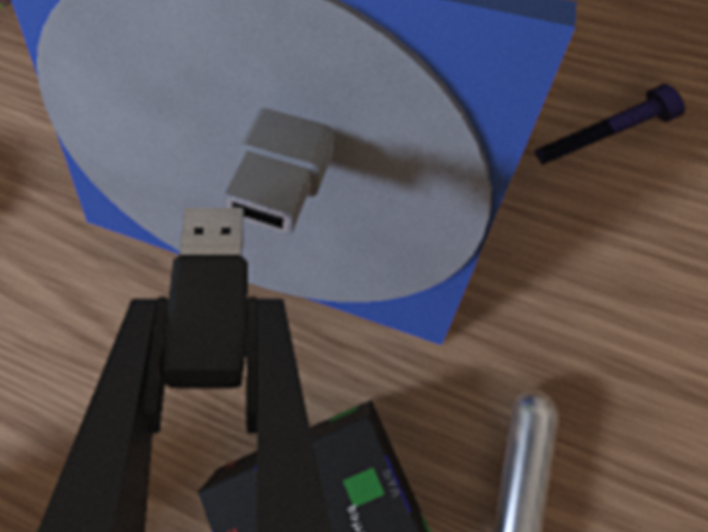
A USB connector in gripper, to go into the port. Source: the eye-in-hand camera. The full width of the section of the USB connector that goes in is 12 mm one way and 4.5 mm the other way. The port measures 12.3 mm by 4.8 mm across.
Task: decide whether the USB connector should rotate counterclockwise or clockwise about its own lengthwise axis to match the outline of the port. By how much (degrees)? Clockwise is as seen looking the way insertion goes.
0 deg

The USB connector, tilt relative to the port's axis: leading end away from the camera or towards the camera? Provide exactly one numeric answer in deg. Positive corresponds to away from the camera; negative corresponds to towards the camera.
9

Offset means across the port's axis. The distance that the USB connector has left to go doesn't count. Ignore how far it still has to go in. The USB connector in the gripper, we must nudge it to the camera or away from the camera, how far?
Away from the camera, 6.4 mm.

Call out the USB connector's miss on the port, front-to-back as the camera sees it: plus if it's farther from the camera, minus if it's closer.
-6.4 mm
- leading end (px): (214, 213)
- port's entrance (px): (257, 215)
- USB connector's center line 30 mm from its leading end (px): (204, 357)
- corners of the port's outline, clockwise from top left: (231, 200), (283, 217), (283, 229), (232, 213)
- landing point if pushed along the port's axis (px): (229, 183)
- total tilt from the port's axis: 21 deg
